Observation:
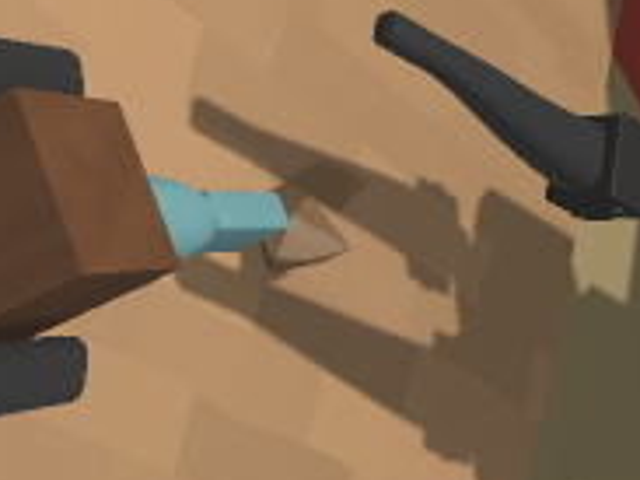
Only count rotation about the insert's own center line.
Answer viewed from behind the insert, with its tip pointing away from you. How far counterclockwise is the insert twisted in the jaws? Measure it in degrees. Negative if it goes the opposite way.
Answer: 23

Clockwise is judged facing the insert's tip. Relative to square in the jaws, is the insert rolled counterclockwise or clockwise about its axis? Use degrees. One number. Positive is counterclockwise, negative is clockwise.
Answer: -23

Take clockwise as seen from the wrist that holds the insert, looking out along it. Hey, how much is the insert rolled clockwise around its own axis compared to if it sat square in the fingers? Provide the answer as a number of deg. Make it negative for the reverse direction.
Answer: -23
